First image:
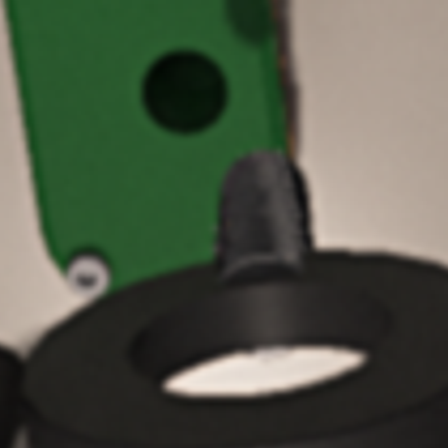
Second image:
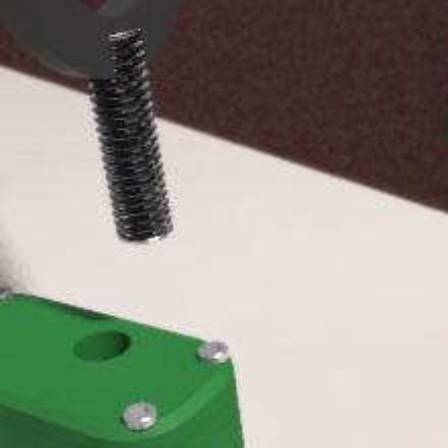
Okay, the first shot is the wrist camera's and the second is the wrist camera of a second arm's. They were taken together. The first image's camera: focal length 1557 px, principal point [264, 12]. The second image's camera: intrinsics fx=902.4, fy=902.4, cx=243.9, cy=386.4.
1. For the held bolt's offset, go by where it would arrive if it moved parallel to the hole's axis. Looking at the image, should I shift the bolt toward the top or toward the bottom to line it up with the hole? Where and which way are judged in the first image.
Shift it toward the top of the image.
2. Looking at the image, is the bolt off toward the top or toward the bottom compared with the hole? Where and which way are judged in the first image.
It's off toward the bottom of the image.
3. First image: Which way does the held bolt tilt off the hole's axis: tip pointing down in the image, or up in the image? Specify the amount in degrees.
0°
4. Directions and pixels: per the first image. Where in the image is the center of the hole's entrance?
[184, 92]
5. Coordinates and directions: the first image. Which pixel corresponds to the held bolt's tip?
[264, 192]
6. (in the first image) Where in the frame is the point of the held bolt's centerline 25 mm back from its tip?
[264, 273]
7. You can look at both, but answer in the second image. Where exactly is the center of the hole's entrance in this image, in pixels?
[102, 345]
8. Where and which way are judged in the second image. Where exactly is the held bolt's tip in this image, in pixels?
[145, 233]
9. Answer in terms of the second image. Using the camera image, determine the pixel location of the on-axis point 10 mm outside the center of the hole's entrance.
[91, 297]
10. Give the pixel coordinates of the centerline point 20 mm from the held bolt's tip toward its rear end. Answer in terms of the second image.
[124, 118]
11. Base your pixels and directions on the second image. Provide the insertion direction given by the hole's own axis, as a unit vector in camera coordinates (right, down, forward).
[0.11, 0.82, 0.56]
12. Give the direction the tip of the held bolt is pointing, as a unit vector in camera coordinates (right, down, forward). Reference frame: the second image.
[0.11, 0.82, 0.56]
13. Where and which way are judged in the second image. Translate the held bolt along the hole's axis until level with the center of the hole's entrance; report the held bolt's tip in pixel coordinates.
[163, 331]
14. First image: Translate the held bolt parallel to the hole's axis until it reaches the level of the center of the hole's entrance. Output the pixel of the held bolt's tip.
[264, 142]
